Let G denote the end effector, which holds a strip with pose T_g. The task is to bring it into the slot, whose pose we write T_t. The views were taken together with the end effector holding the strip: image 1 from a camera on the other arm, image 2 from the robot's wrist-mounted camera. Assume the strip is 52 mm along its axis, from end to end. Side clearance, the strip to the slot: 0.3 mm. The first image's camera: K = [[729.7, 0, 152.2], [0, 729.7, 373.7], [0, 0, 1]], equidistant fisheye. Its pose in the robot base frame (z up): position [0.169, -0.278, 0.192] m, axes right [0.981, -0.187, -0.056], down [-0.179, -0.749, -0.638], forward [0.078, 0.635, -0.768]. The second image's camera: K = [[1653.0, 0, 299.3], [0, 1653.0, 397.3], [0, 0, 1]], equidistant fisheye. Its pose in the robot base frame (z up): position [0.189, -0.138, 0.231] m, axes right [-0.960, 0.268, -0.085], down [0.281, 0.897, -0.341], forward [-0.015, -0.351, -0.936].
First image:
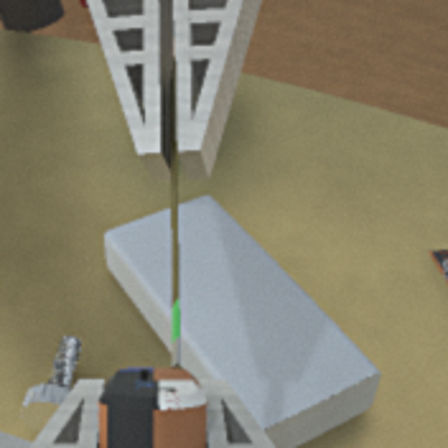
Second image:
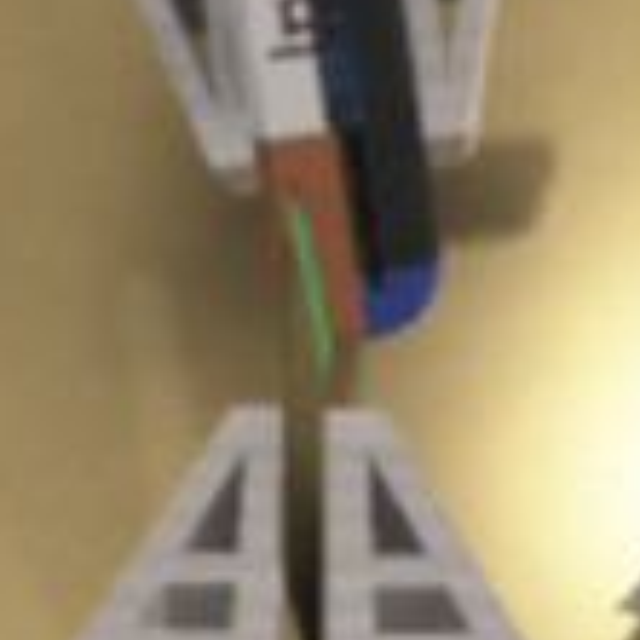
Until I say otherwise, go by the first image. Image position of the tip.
(175, 365)

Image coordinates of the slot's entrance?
(144, 374)

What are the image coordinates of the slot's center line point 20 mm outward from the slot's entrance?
(144, 250)

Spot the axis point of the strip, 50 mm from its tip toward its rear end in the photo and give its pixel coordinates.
(172, 85)

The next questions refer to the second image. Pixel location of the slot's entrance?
(364, 212)

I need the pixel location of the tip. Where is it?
(310, 248)

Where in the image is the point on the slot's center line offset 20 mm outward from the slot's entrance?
(362, 289)

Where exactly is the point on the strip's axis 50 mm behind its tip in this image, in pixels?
(303, 622)

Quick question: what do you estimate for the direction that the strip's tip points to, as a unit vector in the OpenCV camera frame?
[0.01, -0.55, 0.84]

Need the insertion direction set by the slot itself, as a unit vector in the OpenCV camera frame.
[0.04, -0.40, 0.91]

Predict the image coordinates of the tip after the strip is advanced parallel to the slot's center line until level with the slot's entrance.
(310, 243)

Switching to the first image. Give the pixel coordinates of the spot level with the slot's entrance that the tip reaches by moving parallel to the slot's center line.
(175, 373)

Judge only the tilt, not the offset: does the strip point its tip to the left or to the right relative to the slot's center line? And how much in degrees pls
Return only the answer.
Right, 0.4°

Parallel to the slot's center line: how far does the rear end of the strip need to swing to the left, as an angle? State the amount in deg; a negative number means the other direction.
-0.4

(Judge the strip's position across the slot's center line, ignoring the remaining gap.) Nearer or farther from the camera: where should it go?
nearer

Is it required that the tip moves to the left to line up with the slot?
Yes

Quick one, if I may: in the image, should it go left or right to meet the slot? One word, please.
left

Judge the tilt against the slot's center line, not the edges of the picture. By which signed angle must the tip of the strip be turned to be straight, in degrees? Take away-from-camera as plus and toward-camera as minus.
+9.4°

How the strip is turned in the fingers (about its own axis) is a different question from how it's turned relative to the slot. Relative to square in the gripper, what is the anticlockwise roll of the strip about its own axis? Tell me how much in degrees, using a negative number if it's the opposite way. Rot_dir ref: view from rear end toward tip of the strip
12.1
